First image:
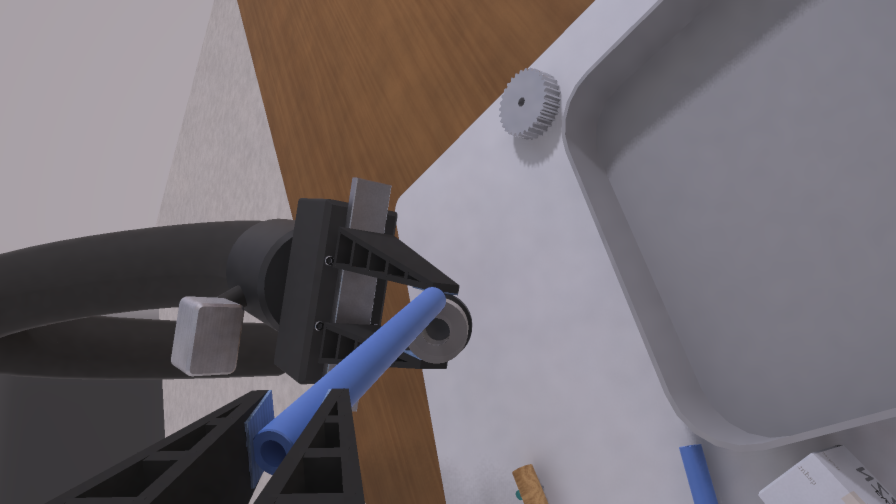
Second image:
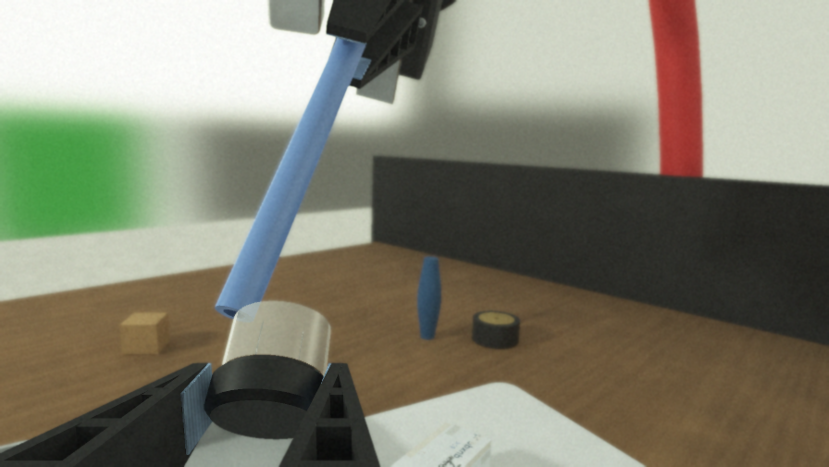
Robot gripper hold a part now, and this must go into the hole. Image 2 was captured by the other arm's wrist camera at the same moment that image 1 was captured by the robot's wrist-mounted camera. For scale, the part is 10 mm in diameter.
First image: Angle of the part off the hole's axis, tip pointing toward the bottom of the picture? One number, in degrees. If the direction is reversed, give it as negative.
-11
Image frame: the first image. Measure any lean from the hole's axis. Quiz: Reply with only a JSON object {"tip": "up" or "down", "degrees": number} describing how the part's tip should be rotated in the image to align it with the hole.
{"tip": "down", "degrees": 11}
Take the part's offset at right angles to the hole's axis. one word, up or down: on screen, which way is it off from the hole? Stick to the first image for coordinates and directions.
up
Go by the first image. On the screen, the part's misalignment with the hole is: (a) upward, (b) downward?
(a) upward
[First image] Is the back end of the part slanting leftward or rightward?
It slants leftward.
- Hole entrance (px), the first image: (436, 331)
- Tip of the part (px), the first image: (433, 299)
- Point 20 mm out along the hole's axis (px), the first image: (431, 339)
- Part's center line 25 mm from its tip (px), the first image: (412, 320)
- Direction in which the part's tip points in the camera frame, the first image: [0.26, -0.19, 0.95]
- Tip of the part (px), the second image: (234, 314)
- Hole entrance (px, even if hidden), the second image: (283, 326)
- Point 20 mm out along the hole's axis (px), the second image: (294, 263)
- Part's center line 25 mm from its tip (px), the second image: (270, 231)
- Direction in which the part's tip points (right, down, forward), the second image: [-0.22, 0.84, -0.49]
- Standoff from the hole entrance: 2.0 mm
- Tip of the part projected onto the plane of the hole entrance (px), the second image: (232, 321)
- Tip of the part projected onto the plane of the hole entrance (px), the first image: (433, 299)
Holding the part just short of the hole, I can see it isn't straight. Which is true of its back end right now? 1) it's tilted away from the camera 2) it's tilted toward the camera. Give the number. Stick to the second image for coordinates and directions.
2
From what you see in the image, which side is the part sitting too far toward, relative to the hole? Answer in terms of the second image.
The left
